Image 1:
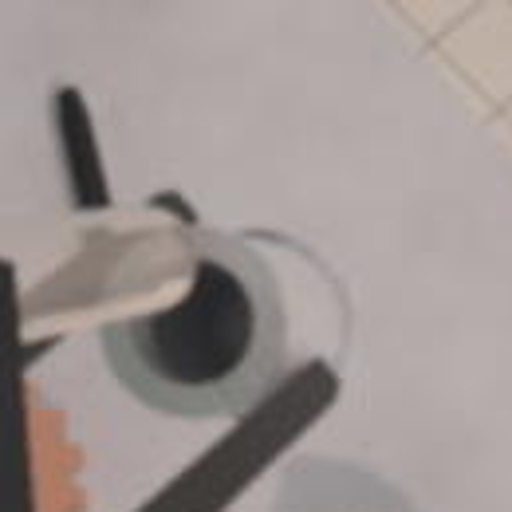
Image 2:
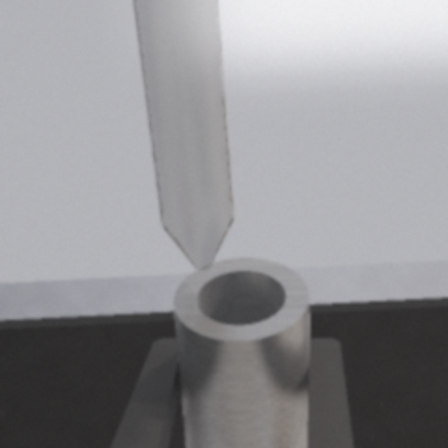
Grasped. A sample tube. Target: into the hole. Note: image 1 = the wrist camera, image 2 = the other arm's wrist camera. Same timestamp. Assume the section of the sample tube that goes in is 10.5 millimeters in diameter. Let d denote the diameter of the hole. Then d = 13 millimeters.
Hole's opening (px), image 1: [191, 321]
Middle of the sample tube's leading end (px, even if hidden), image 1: [173, 254]
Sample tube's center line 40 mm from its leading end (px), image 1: [36, 276]
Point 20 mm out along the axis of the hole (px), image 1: [152, 318]
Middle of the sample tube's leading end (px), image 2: [202, 264]
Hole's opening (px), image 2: [241, 297]
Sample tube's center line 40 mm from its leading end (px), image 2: [179, 33]
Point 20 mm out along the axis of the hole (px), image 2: [235, 180]
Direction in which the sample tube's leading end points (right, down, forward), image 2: [0.01, 0.78, 0.62]
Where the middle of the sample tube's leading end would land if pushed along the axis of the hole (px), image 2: [204, 282]
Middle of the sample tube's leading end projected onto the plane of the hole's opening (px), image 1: [179, 255]
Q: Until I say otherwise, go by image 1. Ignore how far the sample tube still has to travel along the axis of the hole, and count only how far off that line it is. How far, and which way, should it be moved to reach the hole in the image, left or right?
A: 1.1 mm right
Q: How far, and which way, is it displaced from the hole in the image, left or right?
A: 1.1 mm left
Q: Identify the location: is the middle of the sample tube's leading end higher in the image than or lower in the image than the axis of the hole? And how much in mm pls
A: Higher, 6.7 mm
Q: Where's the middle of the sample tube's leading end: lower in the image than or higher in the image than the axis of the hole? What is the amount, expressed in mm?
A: Higher, 6.7 mm
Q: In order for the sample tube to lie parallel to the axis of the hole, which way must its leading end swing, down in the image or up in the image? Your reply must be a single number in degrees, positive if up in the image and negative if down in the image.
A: -5
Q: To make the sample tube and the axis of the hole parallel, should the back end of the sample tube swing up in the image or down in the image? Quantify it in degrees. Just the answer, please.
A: Up, 5 degrees
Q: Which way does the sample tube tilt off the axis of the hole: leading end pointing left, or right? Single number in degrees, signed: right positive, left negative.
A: 6
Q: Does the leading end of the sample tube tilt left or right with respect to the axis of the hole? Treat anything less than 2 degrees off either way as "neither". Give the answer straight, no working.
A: Right
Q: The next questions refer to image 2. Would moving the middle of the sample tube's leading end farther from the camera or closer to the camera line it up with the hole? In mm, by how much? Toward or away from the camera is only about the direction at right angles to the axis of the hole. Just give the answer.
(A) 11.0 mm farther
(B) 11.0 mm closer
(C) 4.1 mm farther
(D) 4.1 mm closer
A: D
